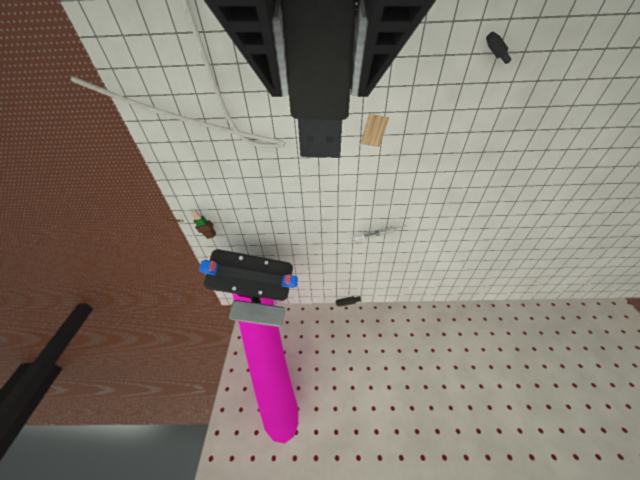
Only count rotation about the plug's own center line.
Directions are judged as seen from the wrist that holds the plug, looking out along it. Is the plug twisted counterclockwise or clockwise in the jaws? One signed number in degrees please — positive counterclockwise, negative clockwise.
-4.6

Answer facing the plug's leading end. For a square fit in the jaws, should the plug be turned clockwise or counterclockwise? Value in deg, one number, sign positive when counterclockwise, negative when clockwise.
-4.6

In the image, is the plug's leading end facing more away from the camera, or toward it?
away
